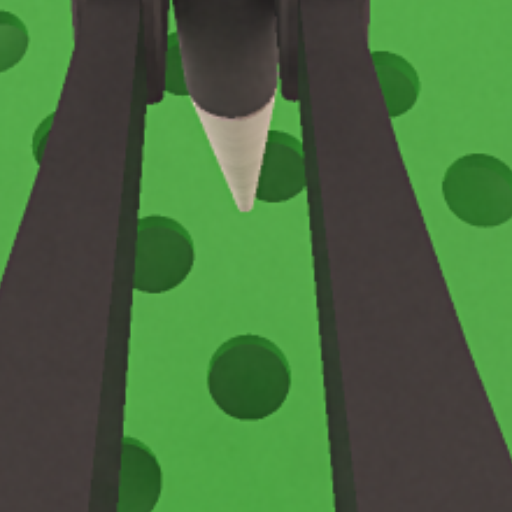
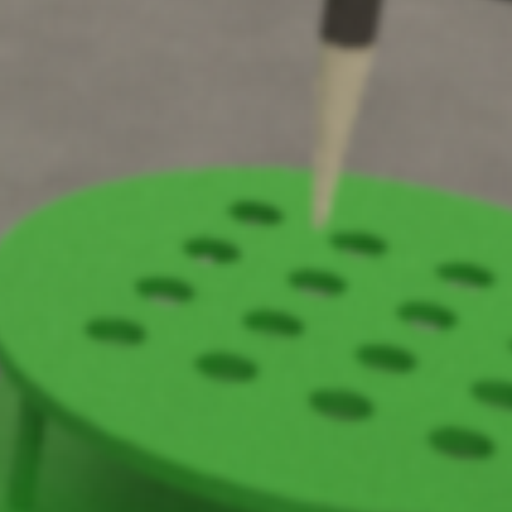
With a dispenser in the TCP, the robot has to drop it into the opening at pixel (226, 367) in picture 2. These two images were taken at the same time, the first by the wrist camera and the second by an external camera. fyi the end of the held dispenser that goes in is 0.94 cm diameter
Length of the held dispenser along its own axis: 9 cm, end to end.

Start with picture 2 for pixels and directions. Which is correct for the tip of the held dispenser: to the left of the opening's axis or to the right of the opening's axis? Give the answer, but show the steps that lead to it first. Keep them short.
Leading end at (318, 226), opening at (226, 367)
Gap along the axis ≈ 26.4 mm
Pushed straight in, it lands at (294, 357)
Its miss has a component of 65.6 px to the right
Scale that way ≈ 5.73 px/mm
Offset = 65.6 / 5.73 = 11.4 mm
Final answer: right
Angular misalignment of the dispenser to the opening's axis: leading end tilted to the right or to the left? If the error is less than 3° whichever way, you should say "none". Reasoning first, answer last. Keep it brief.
Leading end at (318, 226)
30 mm back along its center line: (343, 66)
If it were straight, that would be at (345, 69)
The difference has a component of 3.1 px to the left
At about 6.02 px/mm, that's 3.1 / 6.02 = 0.5 mm
Its top leans asin(0.5 / 30) = 1° that way, so its leading end points to the right
Final answer: none
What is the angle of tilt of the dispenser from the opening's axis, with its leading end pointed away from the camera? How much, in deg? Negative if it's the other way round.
-2
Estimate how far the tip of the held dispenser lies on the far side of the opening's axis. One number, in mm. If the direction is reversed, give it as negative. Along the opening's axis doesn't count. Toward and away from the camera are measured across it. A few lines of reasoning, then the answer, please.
Picture 2: leading end at (318, 226), opening at (226, 367)
Picture 1: leading end at (245, 205), opening at (248, 376)
Let g be the gap along the axis, d the offset away from picture 2's camera, and s the offset to the right in picture 2
s ≈ 11.5 mm
In picture 2 it looks 27.2 mm out along the axis: 0.89 g + 0.46 d - 0.01 s = 27.2
In picture 1 it looks -0.6 mm across the axis (right is positive): -0.84 d + 0.54 s = -0.6
Solving: g = 26.5 mm, d = 8.1 mm
Final answer: 8.1
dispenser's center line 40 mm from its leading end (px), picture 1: (229, 55)
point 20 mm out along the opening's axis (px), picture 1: (249, 334)
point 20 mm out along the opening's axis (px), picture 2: (242, 267)
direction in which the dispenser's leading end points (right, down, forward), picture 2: [-0.04, 0.90, 0.42]
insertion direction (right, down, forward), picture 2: [-0.05, 0.89, 0.46]
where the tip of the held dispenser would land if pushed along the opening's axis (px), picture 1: (245, 274)
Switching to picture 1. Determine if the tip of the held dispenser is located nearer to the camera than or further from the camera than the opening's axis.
further
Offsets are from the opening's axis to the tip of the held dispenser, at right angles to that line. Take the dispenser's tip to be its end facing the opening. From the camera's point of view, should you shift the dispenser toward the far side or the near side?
The near side
